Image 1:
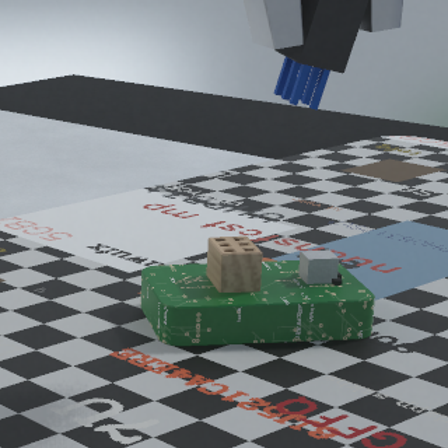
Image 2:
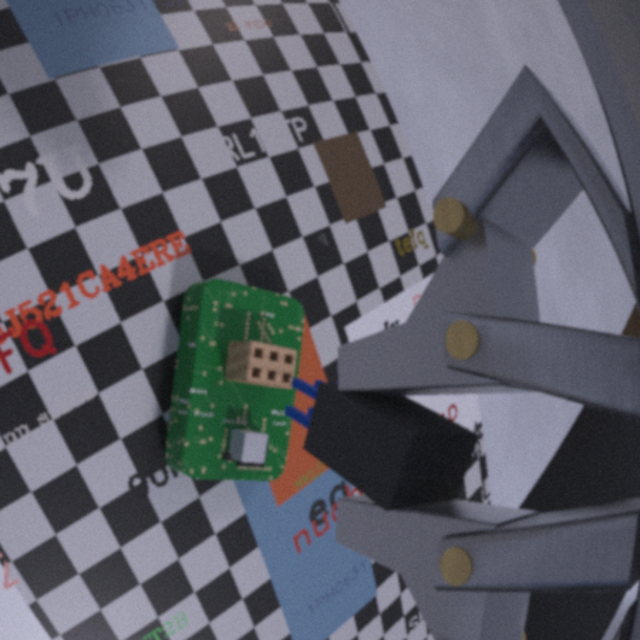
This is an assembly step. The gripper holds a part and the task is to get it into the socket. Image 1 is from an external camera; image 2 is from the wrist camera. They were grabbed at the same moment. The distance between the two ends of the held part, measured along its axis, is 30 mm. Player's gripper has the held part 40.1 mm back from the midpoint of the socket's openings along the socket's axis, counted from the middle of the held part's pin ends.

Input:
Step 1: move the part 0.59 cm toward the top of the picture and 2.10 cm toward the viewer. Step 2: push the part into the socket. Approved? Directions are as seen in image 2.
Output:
Not yet. That move goes the wrong way. Tilt the part's tail end 14° toward the top of the picture and 2° away from the viewer, pivoting on its tip. Twist it 5° clockwise, as seen from its tail end. Shift the part 0.59 cm toward the top of the picture and 2.10 cm away from the viewer. Then guide it straight in.
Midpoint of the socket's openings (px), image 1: (234, 244)
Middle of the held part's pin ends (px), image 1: (295, 101)
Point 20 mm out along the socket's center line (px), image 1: (238, 168)
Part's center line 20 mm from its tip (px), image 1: (323, 16)
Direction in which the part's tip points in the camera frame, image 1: [-0.23, 0.91, 0.35]
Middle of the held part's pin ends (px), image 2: (314, 397)
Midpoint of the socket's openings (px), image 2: (273, 365)
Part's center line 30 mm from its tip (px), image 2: (436, 472)
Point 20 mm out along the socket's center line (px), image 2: (325, 369)
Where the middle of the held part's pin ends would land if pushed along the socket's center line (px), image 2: (202, 383)
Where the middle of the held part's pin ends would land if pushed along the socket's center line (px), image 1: (284, 266)
